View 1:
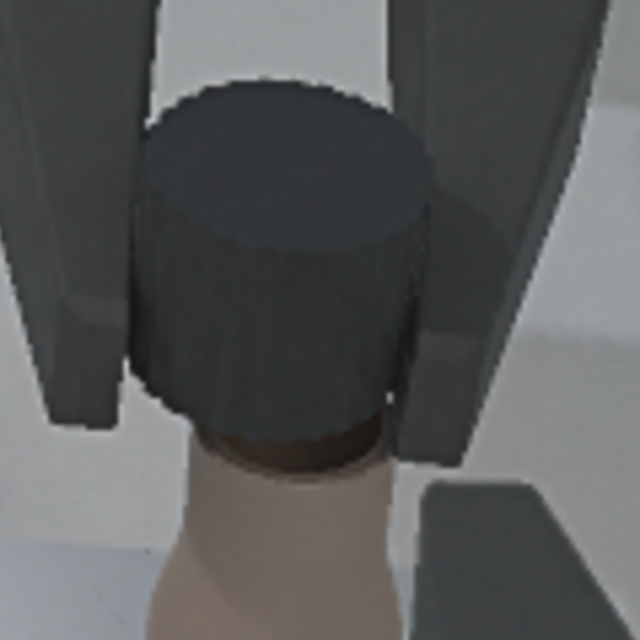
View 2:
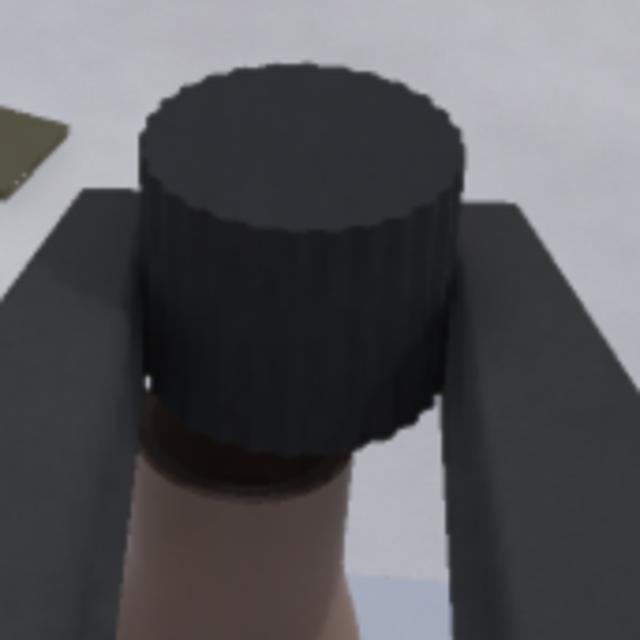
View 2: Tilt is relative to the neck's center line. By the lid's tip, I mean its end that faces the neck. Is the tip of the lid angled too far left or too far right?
Too far right

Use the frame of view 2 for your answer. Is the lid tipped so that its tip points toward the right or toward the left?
Its tip points toward the right.

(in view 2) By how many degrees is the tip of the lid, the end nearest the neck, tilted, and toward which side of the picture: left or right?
3° to the right

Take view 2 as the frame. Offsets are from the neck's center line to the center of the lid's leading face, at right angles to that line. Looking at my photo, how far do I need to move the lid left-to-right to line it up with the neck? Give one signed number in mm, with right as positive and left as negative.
-3 mm

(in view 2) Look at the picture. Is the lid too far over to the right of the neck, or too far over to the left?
right

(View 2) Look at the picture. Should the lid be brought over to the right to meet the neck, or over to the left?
left
